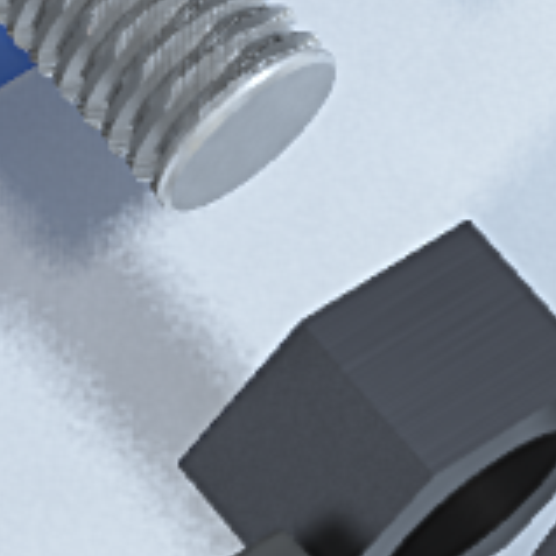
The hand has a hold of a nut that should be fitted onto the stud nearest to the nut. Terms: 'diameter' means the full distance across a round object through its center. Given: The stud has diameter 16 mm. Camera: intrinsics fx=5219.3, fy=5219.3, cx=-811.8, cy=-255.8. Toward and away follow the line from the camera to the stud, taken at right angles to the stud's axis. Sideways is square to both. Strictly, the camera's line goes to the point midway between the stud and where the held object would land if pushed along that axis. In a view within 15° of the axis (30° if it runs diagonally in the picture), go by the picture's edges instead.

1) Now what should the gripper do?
Move the nut 0.0059 m right and 0.0093 m towards the camera. Then guide it straight on.

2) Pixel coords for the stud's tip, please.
[253, 137]

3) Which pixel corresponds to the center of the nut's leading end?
[341, 361]

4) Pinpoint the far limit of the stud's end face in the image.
[273, 160]

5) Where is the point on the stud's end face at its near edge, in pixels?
[232, 113]

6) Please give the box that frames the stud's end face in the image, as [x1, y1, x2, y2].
[171, 62, 335, 210]

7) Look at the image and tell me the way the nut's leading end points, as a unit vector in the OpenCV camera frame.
[-0.55, -0.69, 0.47]

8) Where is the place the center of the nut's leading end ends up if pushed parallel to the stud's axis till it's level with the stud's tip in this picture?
[215, 222]

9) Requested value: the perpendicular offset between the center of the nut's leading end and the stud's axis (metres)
0.0110 m
